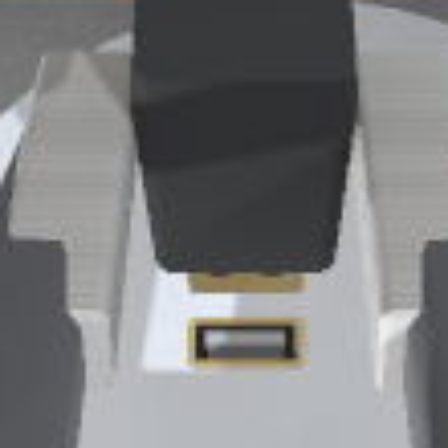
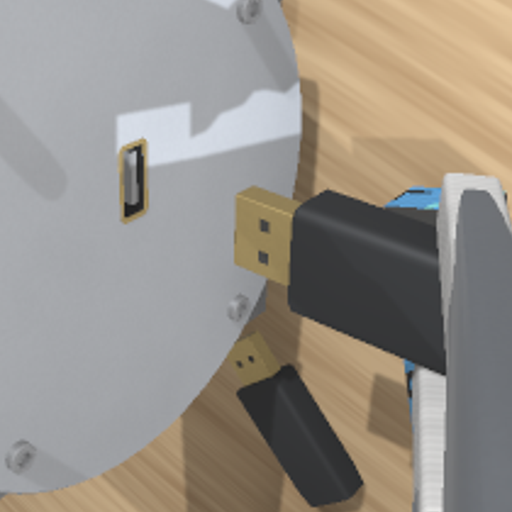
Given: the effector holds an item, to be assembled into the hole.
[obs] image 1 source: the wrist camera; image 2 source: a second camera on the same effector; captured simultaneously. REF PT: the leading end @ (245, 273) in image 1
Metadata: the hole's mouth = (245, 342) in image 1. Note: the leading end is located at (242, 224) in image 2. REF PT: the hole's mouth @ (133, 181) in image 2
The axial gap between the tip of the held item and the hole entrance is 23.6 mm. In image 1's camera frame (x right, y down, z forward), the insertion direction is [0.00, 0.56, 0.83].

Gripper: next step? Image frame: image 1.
It's lined up and straight, so guide it straight in.
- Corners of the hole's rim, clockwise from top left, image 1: (195, 324), (295, 324), (296, 361), (194, 361)
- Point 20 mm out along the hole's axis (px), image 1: (245, 285)
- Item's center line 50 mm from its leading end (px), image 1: (243, 32)
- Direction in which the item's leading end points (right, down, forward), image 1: [0.00, 0.56, 0.83]
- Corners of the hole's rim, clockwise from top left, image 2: (122, 151), (143, 143), (144, 209), (124, 219)
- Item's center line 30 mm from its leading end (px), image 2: (416, 292)
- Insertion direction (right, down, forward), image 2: [-0.86, -0.31, 0.40]
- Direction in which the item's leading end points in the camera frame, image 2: [-0.86, -0.31, 0.41]
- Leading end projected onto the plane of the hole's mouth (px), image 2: (133, 181)
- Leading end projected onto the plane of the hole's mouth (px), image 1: (245, 343)
